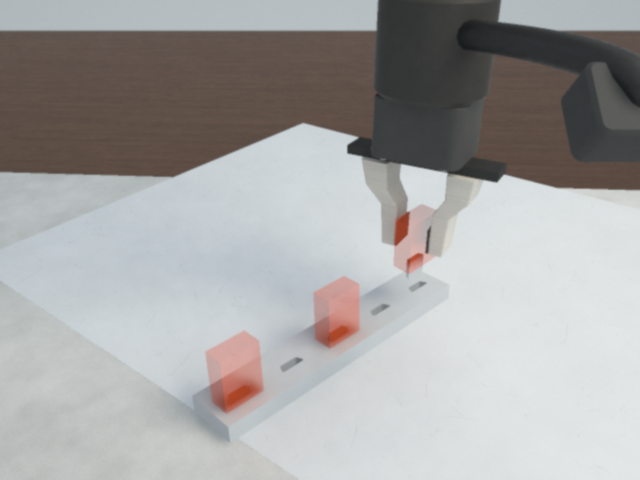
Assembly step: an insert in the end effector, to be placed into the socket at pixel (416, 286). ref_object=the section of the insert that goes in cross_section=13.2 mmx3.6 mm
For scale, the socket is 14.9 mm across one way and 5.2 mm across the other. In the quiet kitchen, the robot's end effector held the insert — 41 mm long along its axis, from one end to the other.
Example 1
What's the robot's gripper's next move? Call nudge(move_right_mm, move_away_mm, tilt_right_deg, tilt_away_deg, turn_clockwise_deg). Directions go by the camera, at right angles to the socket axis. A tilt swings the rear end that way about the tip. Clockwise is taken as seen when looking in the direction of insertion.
nudge(2.4, 18.1, 0, 4, 0)

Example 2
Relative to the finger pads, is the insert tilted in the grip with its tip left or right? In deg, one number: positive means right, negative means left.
-1
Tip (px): (413, 273)
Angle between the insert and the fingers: 6 deg
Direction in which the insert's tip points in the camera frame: [0.03, 0.84, 0.54]
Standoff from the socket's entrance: 20.3 mm
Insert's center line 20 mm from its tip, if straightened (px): (415, 245)
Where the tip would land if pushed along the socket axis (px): (412, 301)
